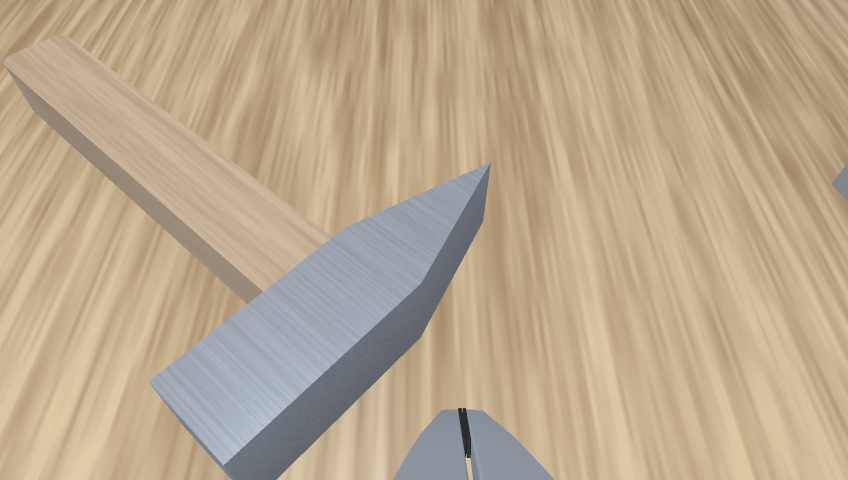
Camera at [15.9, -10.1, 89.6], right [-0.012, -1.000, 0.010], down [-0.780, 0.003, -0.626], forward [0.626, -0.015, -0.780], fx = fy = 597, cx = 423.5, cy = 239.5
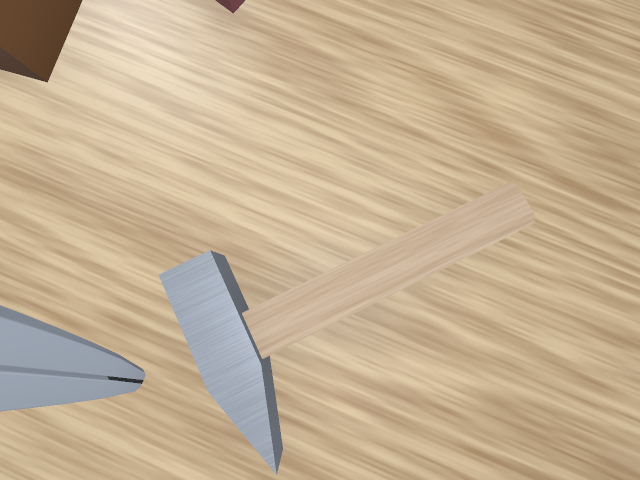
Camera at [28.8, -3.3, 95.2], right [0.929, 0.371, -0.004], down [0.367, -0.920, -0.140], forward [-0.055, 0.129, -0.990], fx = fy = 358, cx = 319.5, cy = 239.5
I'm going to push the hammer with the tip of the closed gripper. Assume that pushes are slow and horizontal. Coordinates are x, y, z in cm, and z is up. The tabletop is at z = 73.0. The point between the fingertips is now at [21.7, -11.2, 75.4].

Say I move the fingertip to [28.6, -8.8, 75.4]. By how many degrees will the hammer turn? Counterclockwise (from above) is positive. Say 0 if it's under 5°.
31
